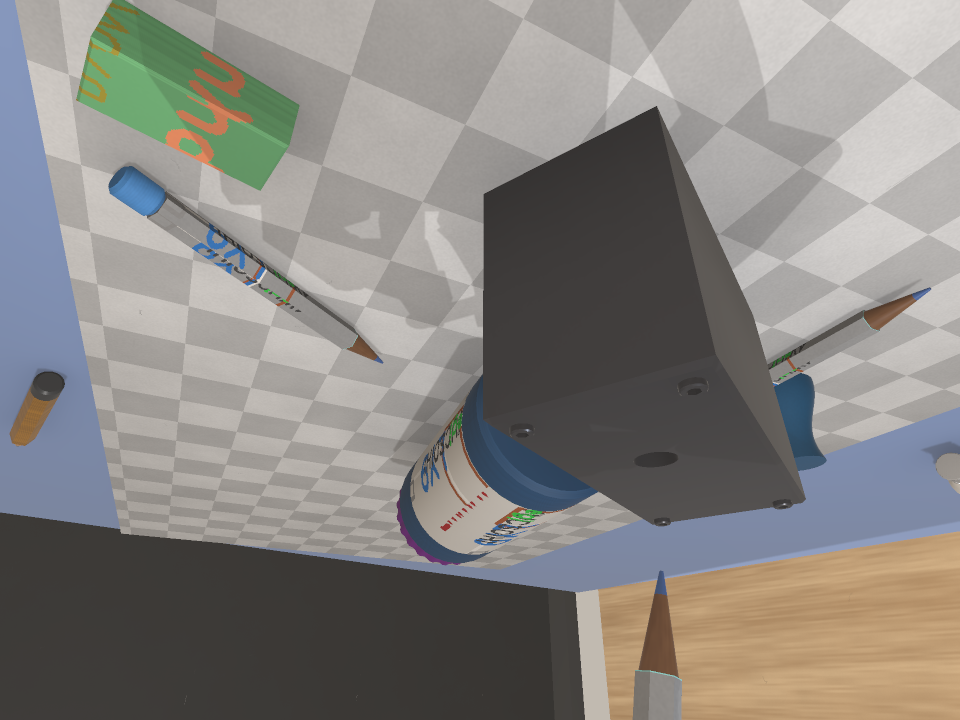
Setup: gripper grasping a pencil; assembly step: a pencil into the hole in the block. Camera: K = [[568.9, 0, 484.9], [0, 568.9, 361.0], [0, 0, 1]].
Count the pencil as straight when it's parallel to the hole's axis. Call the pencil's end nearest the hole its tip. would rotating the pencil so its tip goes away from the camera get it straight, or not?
no
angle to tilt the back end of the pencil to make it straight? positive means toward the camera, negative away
-5.4°
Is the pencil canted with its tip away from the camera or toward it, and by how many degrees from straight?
Tip away from the camera, 5.4°
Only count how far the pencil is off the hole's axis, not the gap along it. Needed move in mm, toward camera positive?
-2.8 mm
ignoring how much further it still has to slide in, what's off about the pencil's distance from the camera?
it's too close
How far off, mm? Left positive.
2.3 mm
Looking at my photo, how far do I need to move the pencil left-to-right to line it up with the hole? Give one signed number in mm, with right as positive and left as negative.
+2.3 mm
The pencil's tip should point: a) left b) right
a
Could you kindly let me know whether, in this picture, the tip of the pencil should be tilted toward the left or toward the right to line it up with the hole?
The tip should be tilted toward the left.
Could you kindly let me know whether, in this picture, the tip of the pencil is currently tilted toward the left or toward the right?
The tip is tilted toward the right.
